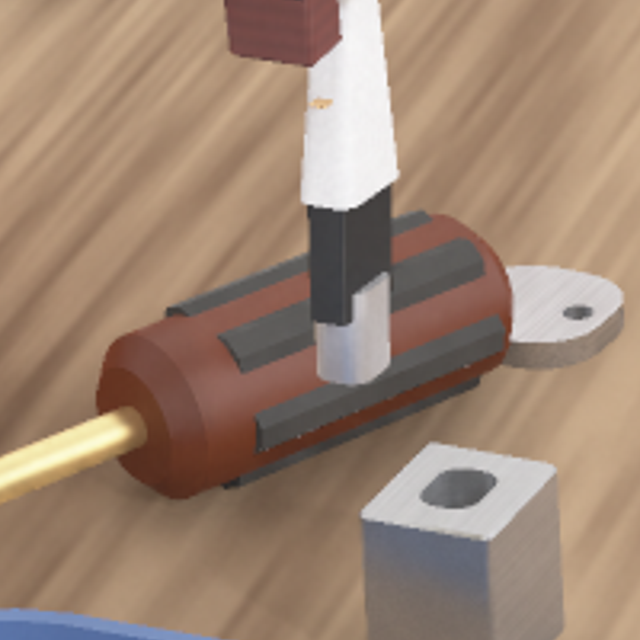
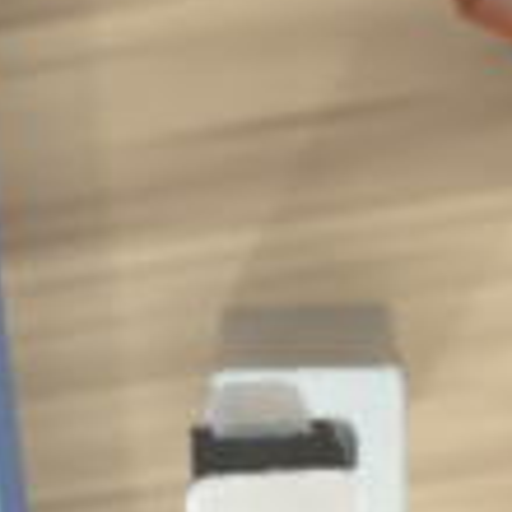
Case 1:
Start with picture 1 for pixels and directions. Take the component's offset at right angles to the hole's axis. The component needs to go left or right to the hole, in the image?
Right
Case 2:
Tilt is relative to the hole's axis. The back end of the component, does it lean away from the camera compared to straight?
Yes
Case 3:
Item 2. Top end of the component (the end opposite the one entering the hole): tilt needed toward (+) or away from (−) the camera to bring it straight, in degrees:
4°
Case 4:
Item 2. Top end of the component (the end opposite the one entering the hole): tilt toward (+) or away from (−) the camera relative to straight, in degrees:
-4°
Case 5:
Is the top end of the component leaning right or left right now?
Right
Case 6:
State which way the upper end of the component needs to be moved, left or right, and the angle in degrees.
Left, 2 degrees
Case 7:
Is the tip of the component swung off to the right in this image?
No.
